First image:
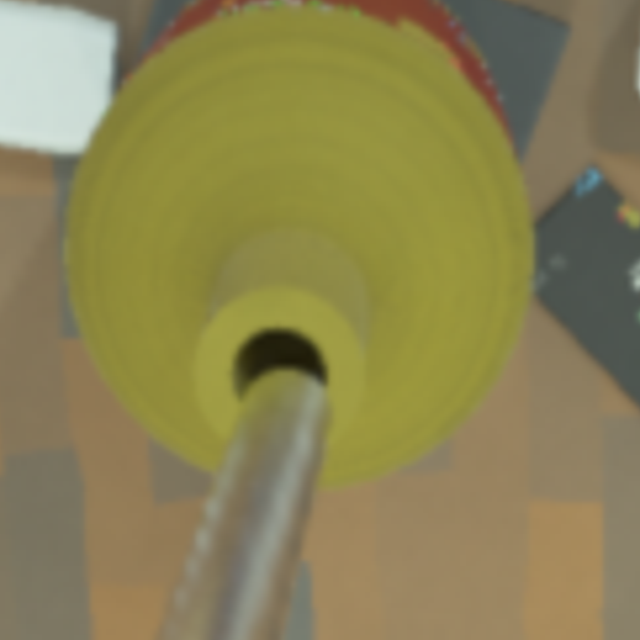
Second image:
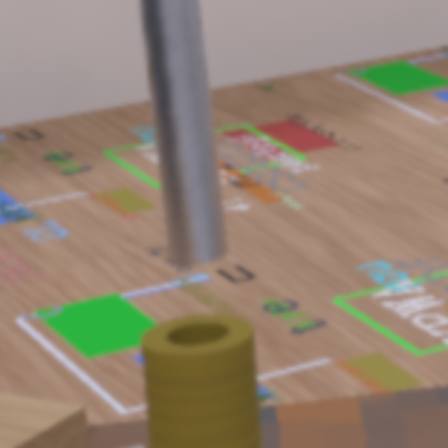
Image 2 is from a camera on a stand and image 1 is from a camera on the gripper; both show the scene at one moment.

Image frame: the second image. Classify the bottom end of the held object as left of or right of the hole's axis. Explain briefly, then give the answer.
Leading end at (199, 254), hole at (197, 333)
Gap along the axis ≈ 11.9 mm
Pushed straight in, it lands at (205, 335)
Its miss has a component of 7.5 px right
Scale that way ≈ 7.33 px/mm
Offset = 7.5 / 7.33 = 1.0 mm
Answer: right
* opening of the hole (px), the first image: (279, 375)
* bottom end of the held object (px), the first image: (286, 416)
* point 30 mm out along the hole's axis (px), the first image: (265, 457)
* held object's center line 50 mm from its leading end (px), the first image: (234, 590)
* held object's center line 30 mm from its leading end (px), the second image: (174, 47)
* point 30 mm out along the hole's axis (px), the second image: (181, 128)
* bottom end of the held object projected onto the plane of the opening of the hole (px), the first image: (291, 386)
